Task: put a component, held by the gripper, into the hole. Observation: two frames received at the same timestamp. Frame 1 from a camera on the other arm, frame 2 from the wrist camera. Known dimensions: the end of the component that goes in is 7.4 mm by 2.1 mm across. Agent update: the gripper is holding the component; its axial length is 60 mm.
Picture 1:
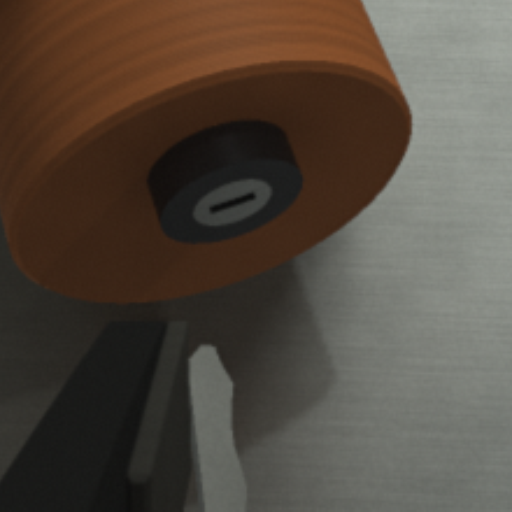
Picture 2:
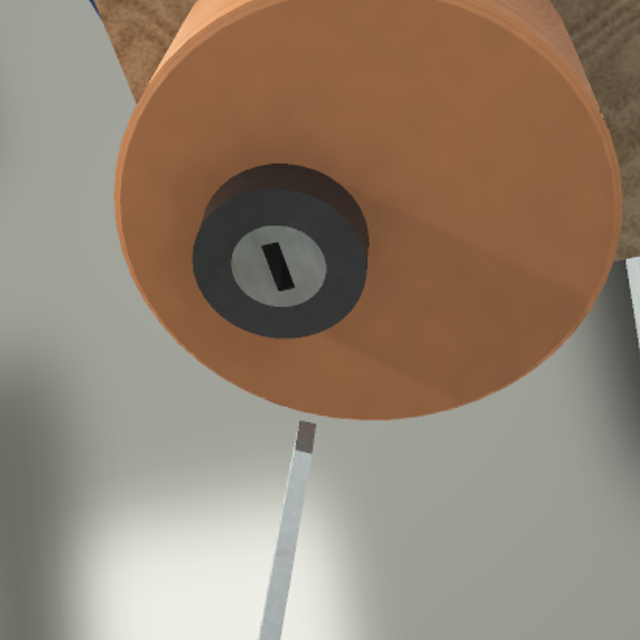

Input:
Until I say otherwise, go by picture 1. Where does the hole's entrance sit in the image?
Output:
(232, 202)

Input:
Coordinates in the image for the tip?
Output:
(205, 349)

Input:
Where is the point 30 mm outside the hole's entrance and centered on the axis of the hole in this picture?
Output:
(290, 366)

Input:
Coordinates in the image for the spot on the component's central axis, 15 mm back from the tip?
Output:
(216, 437)

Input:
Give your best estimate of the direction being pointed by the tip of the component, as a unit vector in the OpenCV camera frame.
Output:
[-0.18, -0.71, 0.68]

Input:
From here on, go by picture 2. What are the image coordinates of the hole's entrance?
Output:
(278, 266)

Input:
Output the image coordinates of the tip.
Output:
(306, 427)

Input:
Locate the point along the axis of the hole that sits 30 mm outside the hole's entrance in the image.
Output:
(251, 401)

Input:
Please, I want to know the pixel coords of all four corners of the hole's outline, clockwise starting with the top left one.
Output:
(260, 245), (278, 241), (295, 287), (278, 291)

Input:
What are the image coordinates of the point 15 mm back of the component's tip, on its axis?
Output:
(288, 528)

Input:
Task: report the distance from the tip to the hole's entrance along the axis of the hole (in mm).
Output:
21.7 mm

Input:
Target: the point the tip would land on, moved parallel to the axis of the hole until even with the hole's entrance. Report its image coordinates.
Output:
(318, 329)

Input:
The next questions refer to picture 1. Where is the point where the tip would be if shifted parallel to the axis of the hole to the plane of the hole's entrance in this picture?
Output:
(167, 231)

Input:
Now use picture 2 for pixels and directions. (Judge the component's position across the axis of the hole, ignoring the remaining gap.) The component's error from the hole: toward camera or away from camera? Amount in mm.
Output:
Away from camera, 9.4 mm.

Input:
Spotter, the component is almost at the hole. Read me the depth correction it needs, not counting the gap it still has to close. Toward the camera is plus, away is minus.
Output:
+9.4 mm

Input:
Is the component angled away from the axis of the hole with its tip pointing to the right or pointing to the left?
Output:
Right

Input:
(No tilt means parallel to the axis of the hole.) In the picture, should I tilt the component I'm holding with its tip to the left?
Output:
Yes

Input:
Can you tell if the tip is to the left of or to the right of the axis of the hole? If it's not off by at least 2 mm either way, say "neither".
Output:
Right

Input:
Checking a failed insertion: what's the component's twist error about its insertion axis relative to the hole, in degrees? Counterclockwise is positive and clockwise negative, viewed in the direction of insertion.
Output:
-27°

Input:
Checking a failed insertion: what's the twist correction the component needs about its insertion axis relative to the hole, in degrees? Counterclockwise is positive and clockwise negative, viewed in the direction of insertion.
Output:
27°

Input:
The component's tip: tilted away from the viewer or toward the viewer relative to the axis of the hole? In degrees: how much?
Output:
Toward, 11 deg

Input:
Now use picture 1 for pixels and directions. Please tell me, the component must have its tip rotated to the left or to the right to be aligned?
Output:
To the left.

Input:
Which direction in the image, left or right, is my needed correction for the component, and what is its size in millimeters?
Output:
Right, 11.6 mm

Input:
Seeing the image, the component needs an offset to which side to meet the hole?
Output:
The right
